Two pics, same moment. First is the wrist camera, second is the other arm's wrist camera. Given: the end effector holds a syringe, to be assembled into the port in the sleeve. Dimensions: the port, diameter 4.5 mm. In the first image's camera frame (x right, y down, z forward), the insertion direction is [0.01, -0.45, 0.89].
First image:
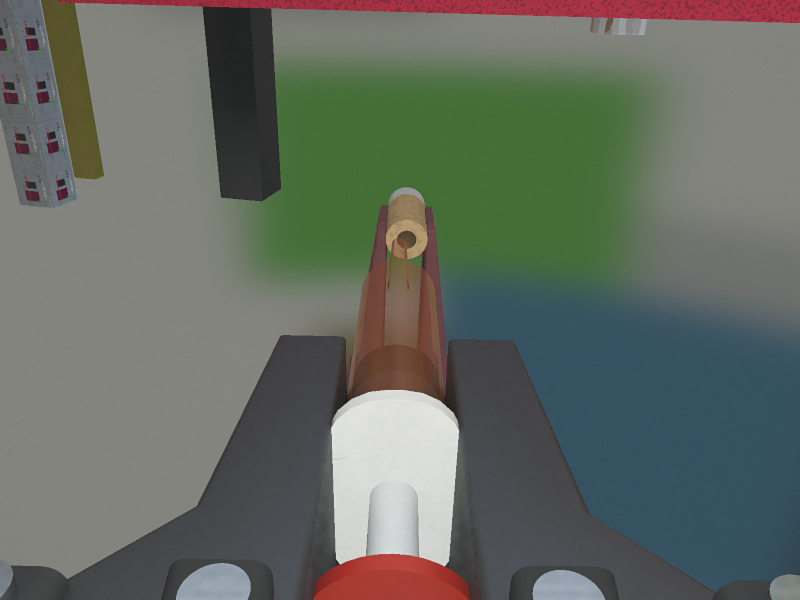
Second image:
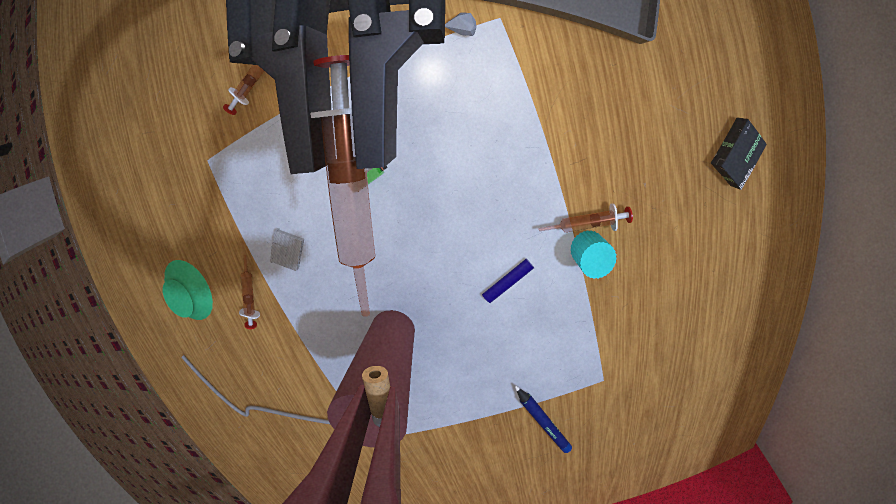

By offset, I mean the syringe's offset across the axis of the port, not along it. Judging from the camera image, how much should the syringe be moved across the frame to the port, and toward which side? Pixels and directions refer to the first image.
1.6 mm toward the right
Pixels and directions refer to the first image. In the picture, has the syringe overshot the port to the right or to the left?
It has overshot to the left.
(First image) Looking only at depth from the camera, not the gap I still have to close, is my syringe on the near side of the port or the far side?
It's on the near side.
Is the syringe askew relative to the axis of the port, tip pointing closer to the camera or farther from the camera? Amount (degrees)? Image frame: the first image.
0 deg
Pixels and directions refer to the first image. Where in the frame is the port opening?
(406, 239)
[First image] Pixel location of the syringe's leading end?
(399, 244)
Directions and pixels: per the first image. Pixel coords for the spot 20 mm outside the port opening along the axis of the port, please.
(406, 275)
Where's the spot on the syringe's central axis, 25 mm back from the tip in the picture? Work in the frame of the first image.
(397, 302)
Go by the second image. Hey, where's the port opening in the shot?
(374, 374)
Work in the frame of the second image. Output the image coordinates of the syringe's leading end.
(365, 314)
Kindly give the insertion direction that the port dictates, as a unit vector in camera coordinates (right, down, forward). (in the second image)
[0.03, 0.92, 0.40]
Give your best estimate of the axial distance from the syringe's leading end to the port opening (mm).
21.7
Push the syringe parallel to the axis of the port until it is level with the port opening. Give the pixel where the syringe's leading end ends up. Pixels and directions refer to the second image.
(374, 361)
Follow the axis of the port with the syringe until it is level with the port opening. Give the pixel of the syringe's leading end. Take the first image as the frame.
(399, 208)
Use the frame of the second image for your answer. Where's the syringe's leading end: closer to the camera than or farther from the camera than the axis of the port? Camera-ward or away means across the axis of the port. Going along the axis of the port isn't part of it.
farther
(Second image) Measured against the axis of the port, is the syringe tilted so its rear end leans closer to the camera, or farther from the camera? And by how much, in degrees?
0 deg
